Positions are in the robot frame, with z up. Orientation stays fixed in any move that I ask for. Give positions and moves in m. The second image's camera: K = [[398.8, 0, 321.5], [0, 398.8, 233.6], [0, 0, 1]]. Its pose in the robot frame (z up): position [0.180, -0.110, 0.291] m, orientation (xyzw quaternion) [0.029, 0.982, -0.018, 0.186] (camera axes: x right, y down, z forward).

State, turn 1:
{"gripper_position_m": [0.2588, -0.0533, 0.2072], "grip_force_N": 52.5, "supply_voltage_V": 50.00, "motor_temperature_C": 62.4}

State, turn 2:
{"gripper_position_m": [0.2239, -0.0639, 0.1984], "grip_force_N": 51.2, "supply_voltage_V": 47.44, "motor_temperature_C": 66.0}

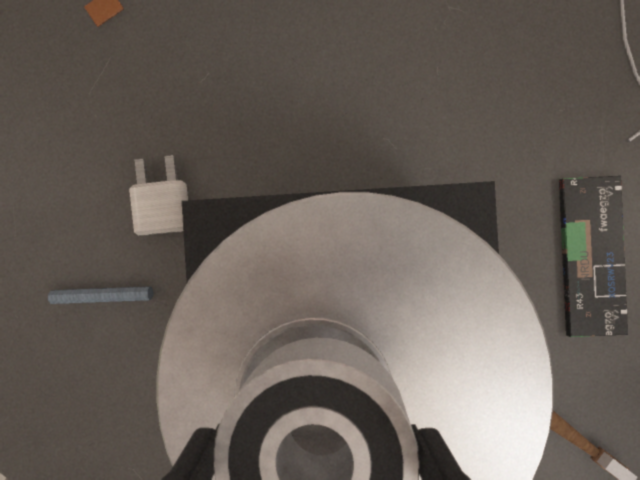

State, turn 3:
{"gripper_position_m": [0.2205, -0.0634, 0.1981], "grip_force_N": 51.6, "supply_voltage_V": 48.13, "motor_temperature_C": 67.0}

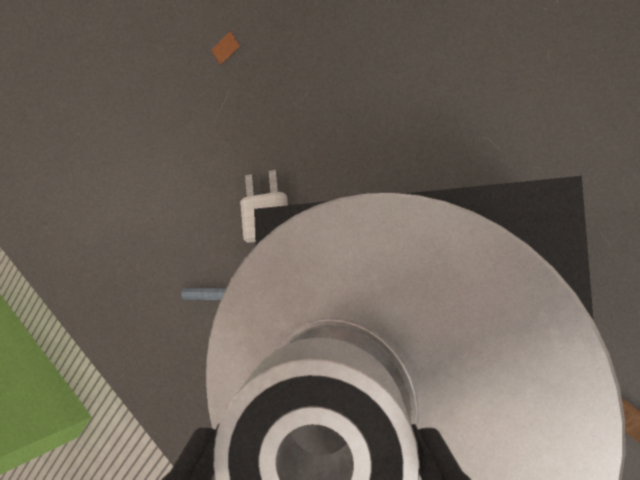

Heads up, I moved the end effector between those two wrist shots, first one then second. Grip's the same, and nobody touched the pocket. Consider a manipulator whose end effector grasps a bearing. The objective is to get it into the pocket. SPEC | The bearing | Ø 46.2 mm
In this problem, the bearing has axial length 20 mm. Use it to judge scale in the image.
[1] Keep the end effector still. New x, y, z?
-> [0.2205, -0.0634, 0.1981]
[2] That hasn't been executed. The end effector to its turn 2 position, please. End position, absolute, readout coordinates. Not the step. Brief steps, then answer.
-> Now at [0.2205, -0.0634, 0.1981]
Move by [0.0034, -0.0005, 0.0003]
x: 0.2205 + 0.0034 = 0.2239
y: -0.0634 - 0.0005 = -0.0639
z: 0.1981 + 0.0003 = 0.1984
Answer: [0.2239, -0.0639, 0.1984]
